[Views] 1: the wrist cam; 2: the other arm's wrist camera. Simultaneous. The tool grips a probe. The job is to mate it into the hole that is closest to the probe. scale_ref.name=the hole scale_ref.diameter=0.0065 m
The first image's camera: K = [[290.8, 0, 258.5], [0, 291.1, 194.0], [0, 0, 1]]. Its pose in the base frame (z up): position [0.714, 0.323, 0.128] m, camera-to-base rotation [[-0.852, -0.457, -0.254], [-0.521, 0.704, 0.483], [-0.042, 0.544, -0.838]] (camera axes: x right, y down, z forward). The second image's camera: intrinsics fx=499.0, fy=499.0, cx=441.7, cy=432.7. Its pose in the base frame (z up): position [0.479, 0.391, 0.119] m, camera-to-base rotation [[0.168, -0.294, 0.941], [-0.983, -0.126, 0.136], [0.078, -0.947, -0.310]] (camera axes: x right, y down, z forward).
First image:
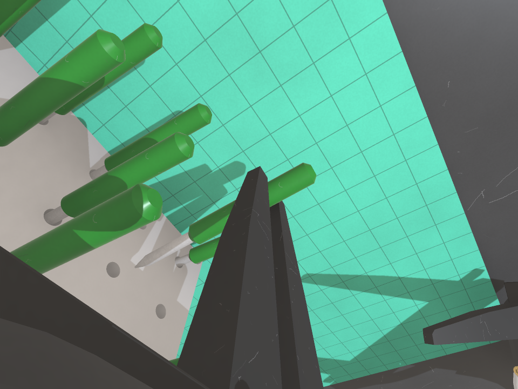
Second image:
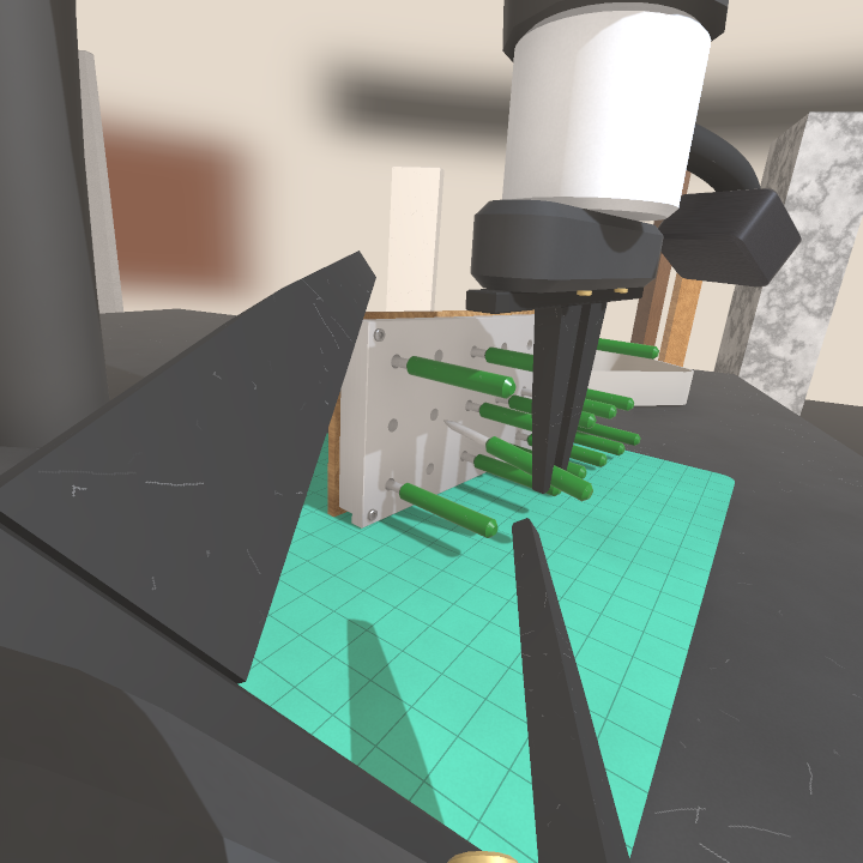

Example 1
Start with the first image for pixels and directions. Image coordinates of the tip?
[135, 267]
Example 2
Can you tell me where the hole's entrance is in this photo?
[113, 269]
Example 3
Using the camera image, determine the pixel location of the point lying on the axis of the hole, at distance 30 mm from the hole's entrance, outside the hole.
[171, 244]
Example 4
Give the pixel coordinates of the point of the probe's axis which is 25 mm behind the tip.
[186, 239]
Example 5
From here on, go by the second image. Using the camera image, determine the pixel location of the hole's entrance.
[434, 414]
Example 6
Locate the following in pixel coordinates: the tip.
[443, 420]
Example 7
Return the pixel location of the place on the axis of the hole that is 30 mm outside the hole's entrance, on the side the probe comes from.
[482, 429]
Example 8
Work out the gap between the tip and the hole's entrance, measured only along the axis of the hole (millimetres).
8.7
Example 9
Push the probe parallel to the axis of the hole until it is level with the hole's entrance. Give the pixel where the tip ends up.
[430, 416]
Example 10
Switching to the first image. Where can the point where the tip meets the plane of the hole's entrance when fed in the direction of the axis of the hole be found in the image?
[119, 274]
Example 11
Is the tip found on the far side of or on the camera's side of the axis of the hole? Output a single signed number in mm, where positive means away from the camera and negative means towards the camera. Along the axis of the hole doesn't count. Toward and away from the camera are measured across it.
1.9
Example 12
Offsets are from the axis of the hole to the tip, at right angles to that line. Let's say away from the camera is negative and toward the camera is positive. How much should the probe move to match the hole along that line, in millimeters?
+1.9 mm
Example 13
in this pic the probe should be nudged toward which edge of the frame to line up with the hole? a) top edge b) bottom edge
a
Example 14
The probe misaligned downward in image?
Yes
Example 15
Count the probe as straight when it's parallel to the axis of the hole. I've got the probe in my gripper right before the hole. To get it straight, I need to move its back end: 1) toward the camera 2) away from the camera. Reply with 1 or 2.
1
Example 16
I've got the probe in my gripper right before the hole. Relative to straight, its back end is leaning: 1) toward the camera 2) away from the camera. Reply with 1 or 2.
2
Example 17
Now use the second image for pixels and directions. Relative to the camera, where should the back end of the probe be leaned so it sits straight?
Toward the camera
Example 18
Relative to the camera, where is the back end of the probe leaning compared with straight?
Away from the camera
